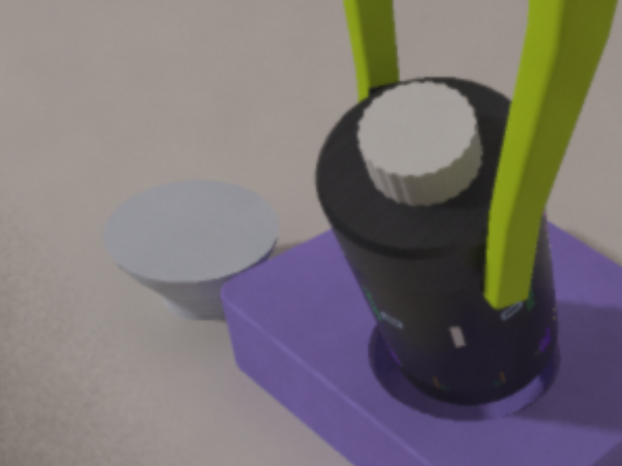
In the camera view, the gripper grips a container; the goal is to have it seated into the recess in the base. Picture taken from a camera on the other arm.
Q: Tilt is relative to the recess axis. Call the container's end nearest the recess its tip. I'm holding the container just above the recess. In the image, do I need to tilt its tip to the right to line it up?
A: No
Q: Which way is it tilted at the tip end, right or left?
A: right
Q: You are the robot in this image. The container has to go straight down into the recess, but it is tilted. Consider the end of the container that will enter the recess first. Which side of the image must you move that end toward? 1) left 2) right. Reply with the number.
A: 1
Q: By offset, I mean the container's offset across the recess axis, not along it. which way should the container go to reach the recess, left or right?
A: left
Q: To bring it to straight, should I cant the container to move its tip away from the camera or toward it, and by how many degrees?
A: Tip toward the camera, 18°
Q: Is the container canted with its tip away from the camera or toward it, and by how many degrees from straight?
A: Tip away from the camera, 18°
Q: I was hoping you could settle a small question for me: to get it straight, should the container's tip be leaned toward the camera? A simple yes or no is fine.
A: Yes
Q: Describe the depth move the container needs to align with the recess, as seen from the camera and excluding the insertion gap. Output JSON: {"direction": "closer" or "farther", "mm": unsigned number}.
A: {"direction": "farther", "mm": 2}
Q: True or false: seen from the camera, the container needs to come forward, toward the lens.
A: False
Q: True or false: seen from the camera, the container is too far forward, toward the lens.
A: True
